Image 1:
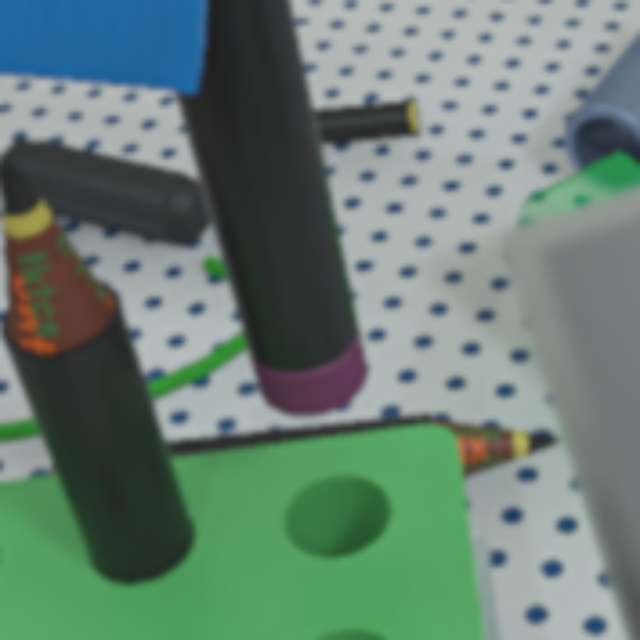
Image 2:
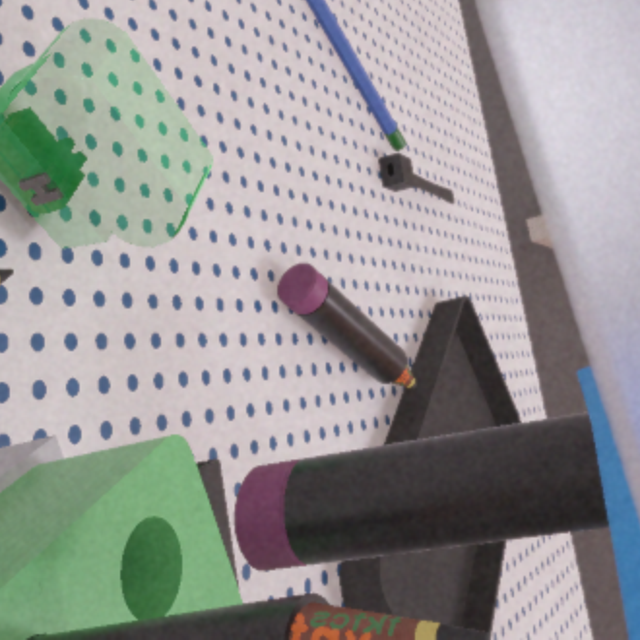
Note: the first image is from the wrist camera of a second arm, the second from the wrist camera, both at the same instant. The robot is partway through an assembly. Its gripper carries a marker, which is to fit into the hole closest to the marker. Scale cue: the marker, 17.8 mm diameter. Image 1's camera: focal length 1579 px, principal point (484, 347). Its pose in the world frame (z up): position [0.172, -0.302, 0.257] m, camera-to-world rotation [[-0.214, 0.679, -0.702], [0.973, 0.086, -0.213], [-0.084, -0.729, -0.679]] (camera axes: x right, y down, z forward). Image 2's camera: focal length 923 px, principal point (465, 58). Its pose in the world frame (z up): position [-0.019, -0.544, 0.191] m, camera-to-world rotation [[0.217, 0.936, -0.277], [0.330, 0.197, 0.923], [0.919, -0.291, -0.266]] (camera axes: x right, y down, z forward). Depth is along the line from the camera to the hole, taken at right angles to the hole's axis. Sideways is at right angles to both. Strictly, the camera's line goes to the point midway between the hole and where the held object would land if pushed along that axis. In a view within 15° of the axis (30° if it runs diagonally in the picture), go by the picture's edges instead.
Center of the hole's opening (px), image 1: (337, 515)
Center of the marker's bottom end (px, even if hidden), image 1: (314, 380)
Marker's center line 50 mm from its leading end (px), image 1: (252, 128)
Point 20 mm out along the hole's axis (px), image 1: (319, 432)
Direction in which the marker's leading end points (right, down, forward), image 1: [0.09, 0.71, 0.70]
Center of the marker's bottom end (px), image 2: (258, 517)
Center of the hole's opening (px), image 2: (152, 568)
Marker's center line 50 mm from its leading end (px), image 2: (509, 481)
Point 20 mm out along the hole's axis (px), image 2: (241, 552)
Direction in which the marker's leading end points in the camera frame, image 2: [-0.92, 0.26, 0.28]
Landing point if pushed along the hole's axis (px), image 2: (143, 538)
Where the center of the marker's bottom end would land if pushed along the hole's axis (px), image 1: (338, 489)
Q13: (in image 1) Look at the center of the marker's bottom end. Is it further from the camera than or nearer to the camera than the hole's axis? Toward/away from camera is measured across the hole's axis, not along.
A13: Further
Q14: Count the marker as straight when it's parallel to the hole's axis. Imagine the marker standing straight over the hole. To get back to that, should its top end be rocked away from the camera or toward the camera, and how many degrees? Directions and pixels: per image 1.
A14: Away from the camera, 2 degrees.
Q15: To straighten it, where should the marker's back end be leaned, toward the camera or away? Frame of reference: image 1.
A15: It should be leaned away from the camera.
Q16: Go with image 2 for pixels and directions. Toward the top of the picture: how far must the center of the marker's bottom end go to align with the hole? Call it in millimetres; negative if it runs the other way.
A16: -5.4
